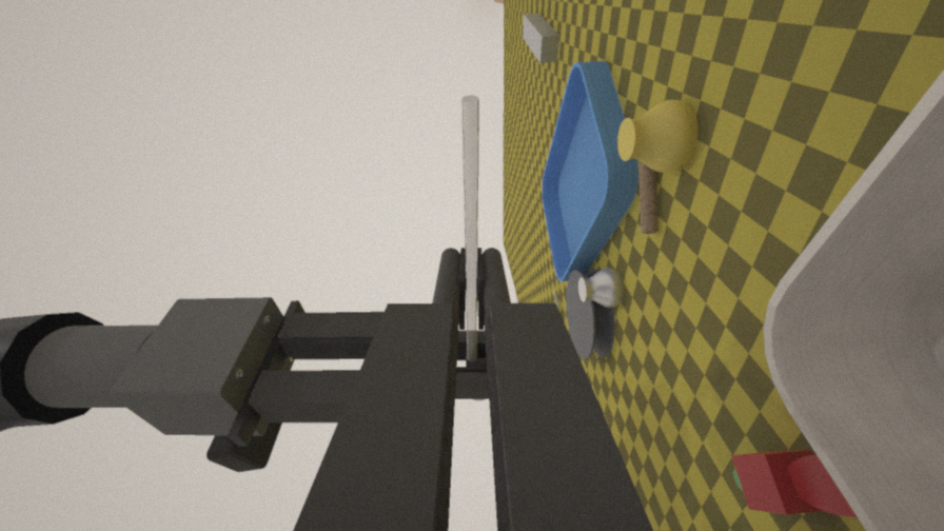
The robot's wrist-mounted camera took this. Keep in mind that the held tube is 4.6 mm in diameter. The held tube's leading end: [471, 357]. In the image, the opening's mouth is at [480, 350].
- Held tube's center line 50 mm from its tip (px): [471, 296]
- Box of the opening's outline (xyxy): [471, 342, 489, 358]
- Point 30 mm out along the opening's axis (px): [483, 313]
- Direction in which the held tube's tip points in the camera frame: [0.00, 0.66, 0.75]
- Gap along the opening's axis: 2.2 mm
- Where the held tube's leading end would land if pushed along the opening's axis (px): [471, 359]
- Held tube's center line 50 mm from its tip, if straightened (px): [474, 290]
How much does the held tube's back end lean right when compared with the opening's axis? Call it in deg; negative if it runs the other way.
-1
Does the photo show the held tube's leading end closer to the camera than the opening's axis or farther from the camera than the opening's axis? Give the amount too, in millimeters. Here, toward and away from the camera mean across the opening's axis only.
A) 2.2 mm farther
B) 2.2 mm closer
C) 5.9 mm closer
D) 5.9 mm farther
C
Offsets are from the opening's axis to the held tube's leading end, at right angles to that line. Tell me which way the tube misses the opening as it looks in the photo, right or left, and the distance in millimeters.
Left, 4.4 millimeters
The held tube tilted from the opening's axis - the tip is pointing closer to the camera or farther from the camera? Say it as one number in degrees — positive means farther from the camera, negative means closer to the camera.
+3
